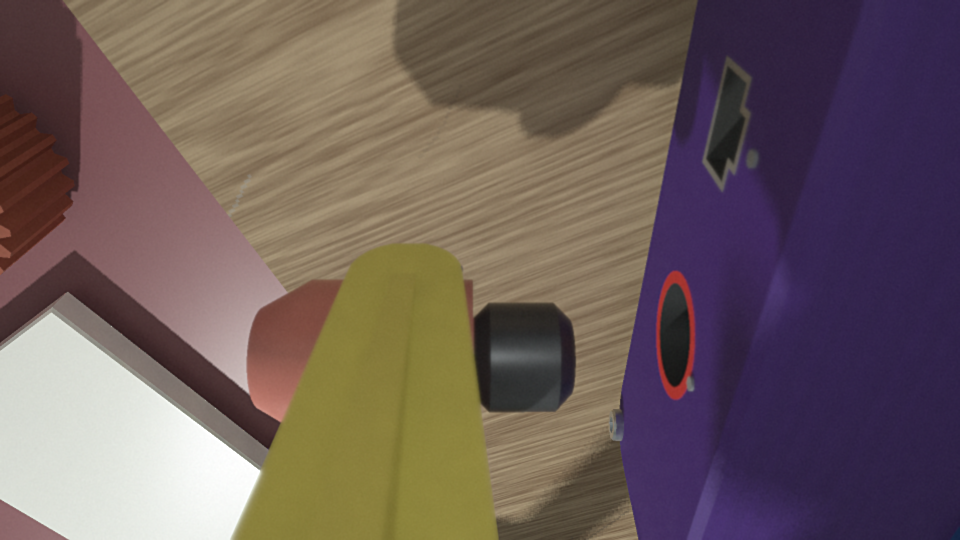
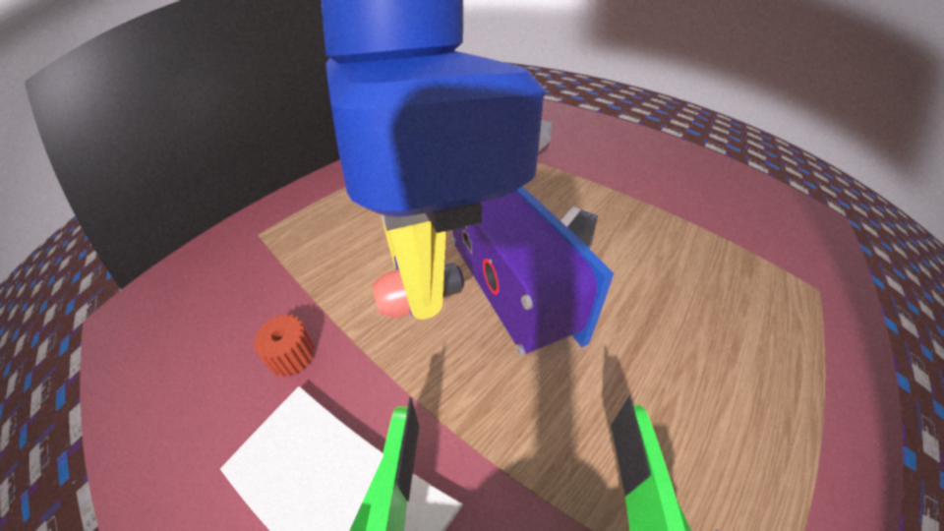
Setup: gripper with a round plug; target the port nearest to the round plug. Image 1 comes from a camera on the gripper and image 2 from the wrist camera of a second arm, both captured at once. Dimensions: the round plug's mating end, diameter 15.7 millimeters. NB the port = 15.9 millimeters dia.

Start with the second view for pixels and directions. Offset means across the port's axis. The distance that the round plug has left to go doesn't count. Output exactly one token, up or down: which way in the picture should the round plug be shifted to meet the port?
down
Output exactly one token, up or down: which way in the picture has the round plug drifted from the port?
up
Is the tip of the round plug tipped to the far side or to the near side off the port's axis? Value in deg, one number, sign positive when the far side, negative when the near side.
2
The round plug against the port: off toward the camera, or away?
toward the camera
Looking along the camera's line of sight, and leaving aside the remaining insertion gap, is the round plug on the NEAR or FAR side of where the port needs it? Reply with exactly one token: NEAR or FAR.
NEAR
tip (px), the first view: (569, 356)
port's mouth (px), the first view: (673, 334)
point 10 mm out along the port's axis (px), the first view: (608, 332)
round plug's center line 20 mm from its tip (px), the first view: (430, 356)
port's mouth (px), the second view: (490, 276)
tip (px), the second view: (460, 276)
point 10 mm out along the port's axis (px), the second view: (473, 282)
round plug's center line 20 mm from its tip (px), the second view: (422, 286)
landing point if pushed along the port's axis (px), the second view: (490, 267)
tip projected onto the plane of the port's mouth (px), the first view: (684, 360)
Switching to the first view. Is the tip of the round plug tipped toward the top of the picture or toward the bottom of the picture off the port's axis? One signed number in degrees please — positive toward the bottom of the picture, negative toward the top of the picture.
-2
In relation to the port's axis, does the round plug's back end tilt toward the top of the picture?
no
